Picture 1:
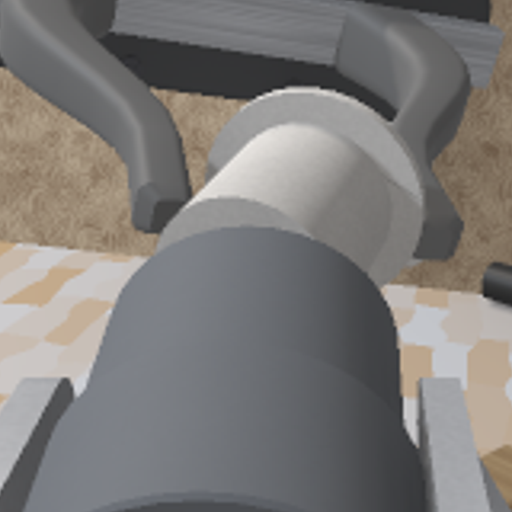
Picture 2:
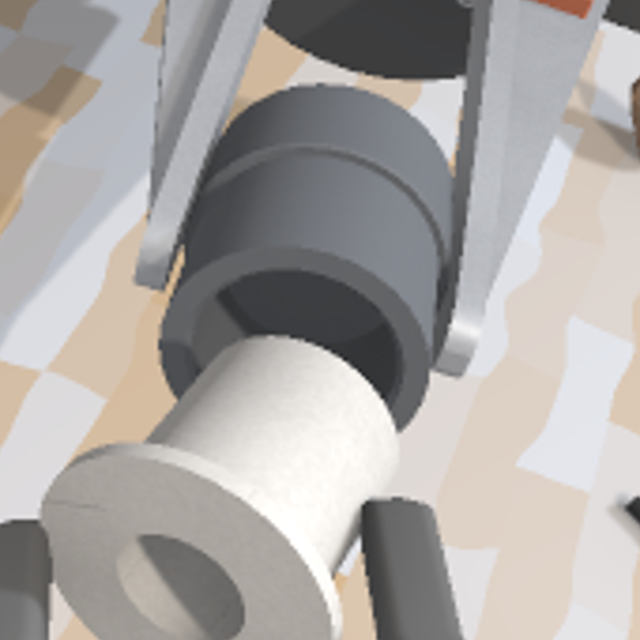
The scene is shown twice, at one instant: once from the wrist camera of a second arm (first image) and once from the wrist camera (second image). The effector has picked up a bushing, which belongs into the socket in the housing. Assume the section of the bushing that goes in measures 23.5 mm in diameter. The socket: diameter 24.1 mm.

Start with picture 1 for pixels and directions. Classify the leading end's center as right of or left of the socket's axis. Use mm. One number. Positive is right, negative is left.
-2.1

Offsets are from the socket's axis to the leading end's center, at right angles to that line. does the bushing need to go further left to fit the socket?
no

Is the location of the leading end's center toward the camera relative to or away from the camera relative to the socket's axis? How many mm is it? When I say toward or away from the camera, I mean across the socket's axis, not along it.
Toward, 0.3 mm

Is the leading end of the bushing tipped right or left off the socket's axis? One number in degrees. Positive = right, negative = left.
-17

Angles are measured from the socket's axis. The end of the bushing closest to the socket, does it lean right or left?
It leans left.

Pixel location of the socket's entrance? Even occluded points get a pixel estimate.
(253, 352)

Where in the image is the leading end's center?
(244, 287)

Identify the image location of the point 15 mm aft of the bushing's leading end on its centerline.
(286, 232)

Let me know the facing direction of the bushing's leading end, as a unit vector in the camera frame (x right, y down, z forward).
[-0.28, 0.38, -0.88]

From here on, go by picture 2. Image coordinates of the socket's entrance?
(292, 362)

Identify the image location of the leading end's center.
(297, 428)

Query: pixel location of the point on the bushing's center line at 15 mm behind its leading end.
(236, 513)

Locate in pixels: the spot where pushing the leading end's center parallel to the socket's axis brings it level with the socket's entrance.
(311, 363)

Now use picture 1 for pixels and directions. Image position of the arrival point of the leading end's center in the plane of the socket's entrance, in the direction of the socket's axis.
(234, 347)
